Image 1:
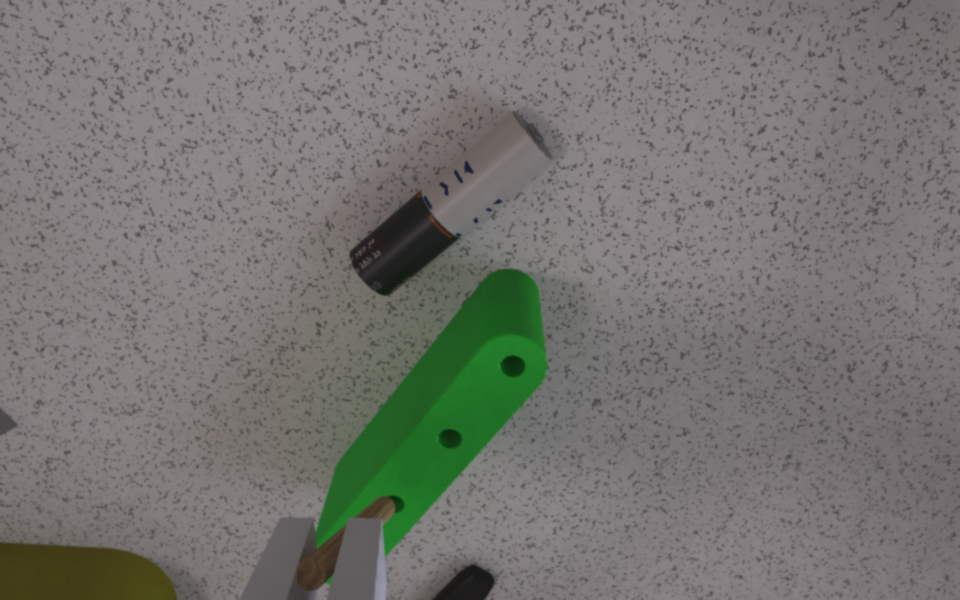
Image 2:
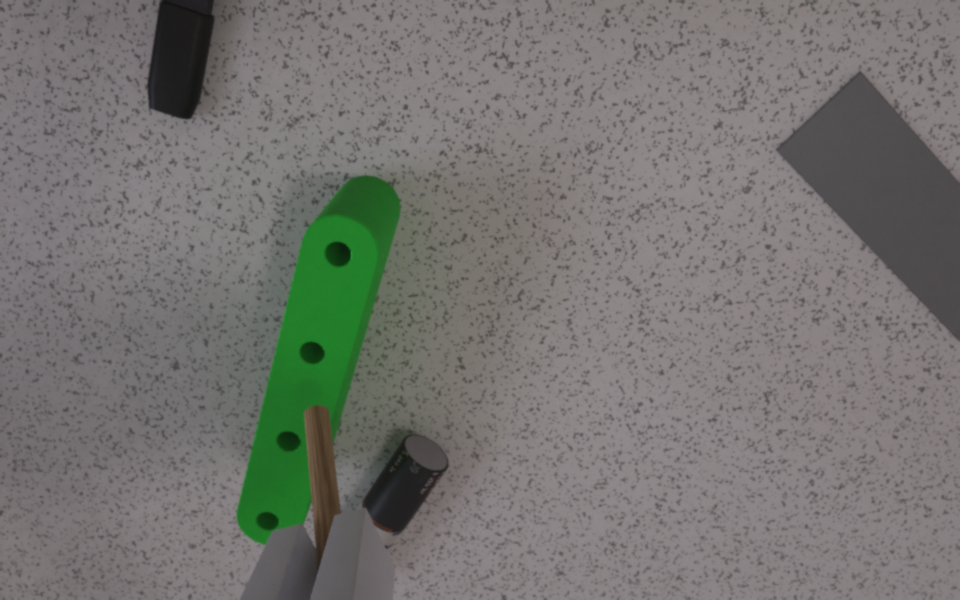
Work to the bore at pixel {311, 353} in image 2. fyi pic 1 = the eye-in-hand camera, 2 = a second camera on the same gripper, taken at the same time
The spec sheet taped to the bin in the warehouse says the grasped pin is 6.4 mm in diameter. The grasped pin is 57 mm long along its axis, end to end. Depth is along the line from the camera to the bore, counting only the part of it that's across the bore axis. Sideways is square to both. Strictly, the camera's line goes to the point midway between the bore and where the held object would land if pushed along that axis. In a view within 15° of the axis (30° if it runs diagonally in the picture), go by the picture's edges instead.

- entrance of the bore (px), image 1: [392, 504]
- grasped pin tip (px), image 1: [383, 507]
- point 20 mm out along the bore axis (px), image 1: [383, 554]
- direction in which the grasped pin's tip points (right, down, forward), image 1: [0.14, 0.04, 0.99]
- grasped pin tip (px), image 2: [316, 412]
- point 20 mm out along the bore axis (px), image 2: [293, 389]
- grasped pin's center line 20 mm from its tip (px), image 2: [323, 479]
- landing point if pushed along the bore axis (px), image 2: [327, 386]
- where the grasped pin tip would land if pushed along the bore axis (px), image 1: [390, 475]
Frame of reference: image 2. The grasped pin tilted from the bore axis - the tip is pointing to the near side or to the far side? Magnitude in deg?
15.9 deg to the near side
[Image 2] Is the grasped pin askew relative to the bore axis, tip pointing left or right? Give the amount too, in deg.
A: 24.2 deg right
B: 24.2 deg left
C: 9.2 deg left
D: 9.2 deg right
B
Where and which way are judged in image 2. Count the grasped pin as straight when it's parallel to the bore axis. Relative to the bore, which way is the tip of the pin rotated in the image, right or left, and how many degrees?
Left, 24.2 degrees
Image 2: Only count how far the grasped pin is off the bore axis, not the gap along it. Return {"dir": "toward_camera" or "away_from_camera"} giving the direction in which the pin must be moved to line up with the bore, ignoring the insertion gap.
{"dir": "toward_camera"}
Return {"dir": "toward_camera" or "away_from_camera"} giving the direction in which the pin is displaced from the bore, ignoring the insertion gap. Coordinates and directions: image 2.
{"dir": "away_from_camera"}
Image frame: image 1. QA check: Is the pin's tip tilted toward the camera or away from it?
The tip is tilted 26.3° away from the camera.
